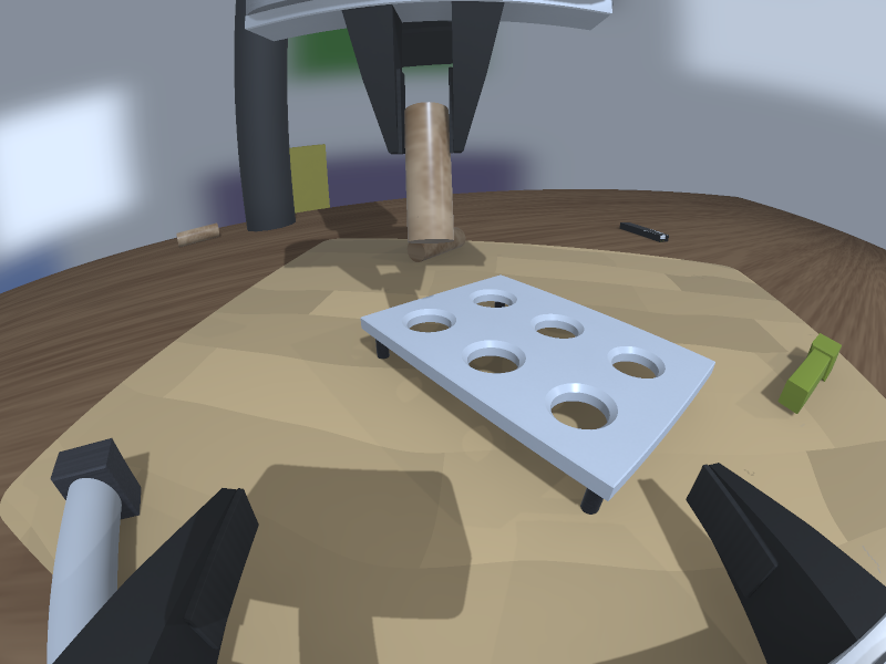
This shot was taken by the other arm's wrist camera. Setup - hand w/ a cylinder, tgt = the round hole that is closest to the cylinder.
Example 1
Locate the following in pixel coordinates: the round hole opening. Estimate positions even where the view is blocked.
[429, 319]

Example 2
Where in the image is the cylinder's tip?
[430, 241]

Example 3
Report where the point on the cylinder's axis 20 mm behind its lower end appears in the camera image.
[428, 184]

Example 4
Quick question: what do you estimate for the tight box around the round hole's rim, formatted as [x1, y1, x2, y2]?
[406, 310, 451, 329]

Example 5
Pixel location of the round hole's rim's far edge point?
[429, 310]

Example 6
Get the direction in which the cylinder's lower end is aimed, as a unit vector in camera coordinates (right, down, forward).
[0.04, 0.99, 0.13]

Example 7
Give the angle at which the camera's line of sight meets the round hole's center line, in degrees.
64

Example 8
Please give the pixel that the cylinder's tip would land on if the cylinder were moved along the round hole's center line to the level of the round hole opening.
[432, 320]

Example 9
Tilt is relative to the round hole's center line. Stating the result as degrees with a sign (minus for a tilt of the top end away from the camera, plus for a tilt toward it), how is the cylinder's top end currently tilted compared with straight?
-20°

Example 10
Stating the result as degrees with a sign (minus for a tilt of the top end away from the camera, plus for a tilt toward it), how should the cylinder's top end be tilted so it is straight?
+20°
